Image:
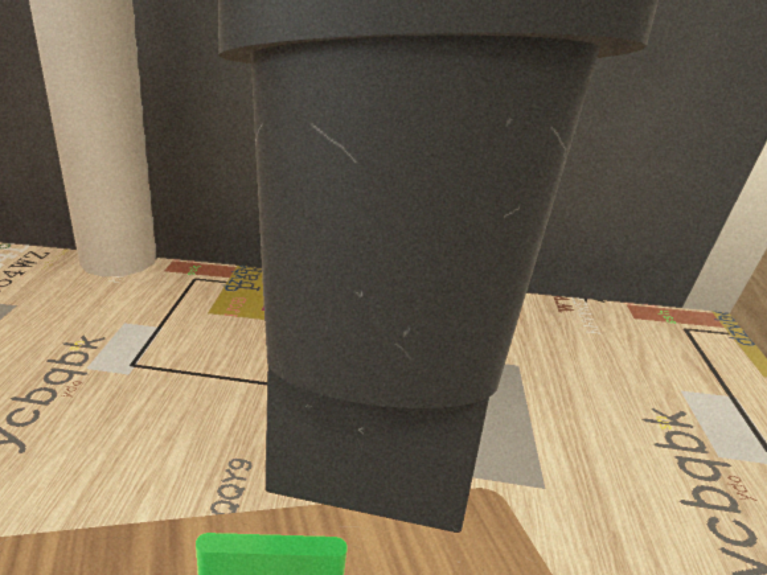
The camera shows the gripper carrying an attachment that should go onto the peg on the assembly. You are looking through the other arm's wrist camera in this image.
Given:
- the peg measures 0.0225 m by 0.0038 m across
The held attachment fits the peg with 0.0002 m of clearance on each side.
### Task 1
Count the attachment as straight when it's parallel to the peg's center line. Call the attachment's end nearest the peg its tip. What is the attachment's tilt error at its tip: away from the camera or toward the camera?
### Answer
The tip is off by 7.3° toward the camera.
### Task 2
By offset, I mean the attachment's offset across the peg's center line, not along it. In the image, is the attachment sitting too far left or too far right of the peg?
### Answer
Right
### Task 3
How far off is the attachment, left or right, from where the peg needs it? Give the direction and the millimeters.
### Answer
13.2 mm right
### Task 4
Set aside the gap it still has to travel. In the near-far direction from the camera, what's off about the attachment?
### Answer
It's too far from the camera.
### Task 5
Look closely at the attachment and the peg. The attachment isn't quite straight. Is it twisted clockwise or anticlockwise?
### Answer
clockwise
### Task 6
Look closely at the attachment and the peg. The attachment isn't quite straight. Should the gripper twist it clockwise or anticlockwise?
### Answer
anticlockwise
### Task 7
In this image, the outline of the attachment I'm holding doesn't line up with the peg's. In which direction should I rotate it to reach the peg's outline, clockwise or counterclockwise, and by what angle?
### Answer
Counterclockwise, 17.3°.
